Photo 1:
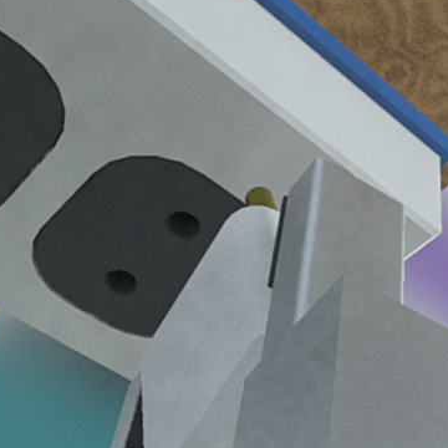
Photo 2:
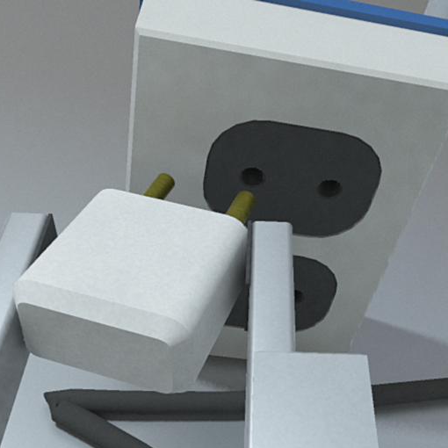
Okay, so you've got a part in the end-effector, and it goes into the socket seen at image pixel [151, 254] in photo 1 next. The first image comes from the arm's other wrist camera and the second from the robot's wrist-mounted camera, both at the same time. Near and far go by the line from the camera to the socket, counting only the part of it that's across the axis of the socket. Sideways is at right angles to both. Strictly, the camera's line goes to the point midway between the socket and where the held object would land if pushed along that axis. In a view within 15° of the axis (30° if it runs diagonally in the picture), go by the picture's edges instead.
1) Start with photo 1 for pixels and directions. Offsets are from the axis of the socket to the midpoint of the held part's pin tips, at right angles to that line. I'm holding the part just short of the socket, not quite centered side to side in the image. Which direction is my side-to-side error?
Rightward.
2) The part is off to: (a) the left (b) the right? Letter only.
b
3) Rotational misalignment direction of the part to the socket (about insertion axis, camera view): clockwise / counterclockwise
counterclockwise
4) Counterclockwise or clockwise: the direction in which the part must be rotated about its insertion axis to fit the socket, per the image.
clockwise
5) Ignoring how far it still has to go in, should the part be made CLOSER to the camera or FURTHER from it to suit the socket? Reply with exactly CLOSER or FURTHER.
FURTHER
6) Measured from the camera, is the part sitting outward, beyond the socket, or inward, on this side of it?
Inward
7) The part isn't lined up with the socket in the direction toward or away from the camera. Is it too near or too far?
Too near
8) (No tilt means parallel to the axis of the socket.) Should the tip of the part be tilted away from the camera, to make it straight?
No
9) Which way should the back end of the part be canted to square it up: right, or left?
It should be canted left.
